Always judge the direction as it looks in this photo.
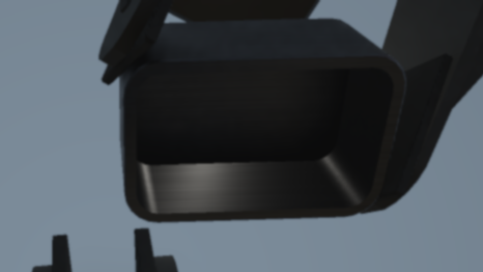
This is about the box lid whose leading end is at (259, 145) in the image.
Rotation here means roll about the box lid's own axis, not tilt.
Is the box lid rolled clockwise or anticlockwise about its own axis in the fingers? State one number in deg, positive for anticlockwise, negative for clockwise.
32
